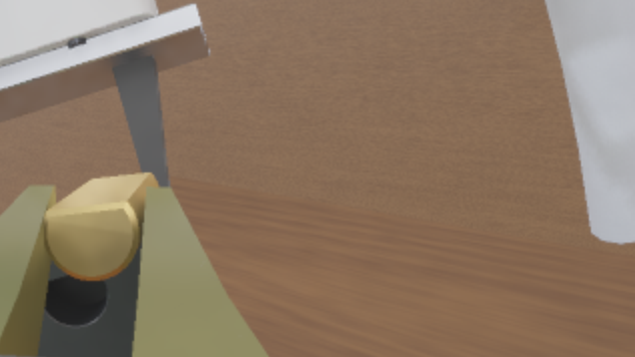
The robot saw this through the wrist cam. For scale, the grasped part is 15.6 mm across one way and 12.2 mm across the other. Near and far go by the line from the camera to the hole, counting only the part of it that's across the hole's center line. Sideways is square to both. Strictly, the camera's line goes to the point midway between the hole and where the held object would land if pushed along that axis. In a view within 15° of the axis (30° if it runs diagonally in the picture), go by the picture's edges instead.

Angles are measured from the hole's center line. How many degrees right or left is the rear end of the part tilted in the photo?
3° left.
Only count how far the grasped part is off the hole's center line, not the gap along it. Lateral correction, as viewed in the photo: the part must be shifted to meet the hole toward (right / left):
Left
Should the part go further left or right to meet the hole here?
left
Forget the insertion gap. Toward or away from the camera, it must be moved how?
Away from the camera
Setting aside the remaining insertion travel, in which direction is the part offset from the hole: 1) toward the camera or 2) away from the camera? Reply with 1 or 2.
1
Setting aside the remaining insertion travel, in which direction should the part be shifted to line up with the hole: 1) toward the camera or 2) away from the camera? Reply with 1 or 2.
2
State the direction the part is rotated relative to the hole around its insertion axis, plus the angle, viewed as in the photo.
clockwise, 10°
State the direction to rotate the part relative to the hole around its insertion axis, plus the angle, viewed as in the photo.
counterclockwise, 10°
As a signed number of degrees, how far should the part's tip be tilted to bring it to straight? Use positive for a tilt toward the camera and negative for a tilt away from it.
+4°
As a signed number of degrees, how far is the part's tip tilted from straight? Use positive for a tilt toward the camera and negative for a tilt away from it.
-4°
